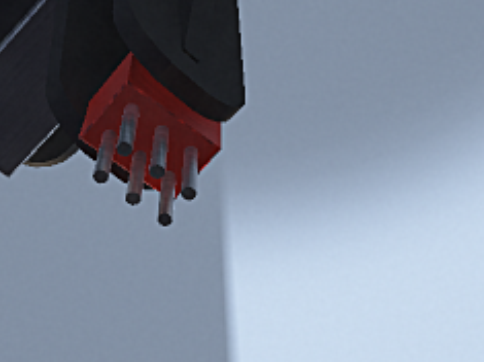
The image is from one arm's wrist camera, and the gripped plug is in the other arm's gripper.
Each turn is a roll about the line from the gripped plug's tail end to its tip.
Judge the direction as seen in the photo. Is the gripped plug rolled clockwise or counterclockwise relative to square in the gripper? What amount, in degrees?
4° counterclockwise
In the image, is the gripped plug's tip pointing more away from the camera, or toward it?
Toward
